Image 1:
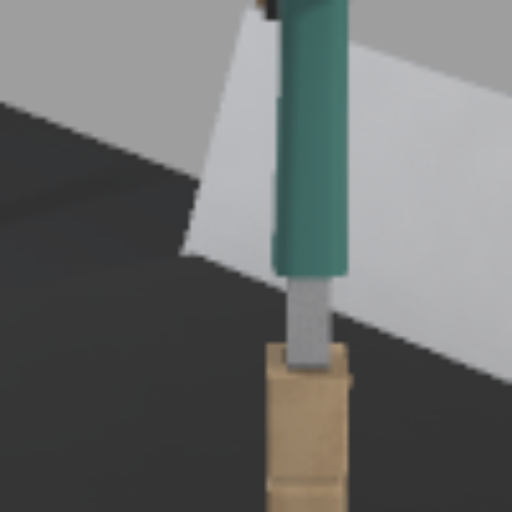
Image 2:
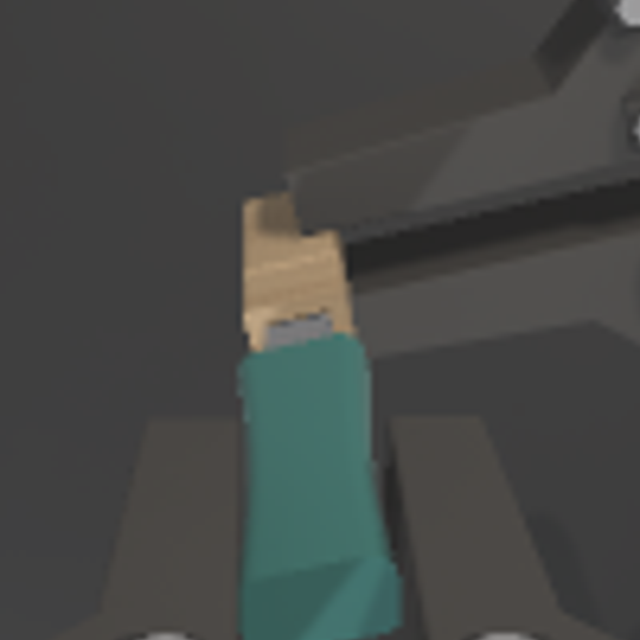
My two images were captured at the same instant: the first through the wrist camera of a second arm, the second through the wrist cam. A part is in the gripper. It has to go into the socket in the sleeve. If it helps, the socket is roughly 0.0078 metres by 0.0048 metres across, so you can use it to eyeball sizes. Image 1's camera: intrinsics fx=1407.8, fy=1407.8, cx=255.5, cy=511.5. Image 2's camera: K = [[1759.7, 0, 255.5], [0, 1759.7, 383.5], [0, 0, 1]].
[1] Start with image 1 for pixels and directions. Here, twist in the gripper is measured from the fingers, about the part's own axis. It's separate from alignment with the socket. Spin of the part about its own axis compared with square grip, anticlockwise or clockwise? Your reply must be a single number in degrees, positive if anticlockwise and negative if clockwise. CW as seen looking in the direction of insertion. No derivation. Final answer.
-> 14
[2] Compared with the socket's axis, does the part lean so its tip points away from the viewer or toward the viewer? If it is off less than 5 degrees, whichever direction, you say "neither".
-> neither
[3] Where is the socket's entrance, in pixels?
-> (306, 359)
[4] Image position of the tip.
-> (307, 356)
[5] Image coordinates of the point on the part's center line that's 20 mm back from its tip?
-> (310, 175)
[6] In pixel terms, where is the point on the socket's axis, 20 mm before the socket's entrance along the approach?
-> (309, 179)
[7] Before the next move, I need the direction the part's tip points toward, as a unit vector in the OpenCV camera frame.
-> [0.00, 0.91, 0.42]
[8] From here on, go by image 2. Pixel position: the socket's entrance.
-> (300, 336)
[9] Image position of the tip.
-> (301, 337)
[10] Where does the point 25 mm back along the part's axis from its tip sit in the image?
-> (307, 429)
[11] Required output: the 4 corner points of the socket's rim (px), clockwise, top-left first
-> (263, 325), (328, 310), (337, 347), (273, 361)
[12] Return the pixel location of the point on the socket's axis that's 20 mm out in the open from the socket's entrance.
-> (305, 407)
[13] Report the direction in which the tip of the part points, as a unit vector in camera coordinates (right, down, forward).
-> [0.00, -0.41, 0.91]
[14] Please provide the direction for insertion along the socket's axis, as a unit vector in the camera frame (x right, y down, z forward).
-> [0.00, -0.41, 0.91]
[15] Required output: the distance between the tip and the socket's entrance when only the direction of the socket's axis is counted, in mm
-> 0.4
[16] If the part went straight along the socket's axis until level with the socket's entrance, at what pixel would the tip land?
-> (301, 335)
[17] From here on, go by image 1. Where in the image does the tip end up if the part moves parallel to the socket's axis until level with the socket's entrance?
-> (306, 360)
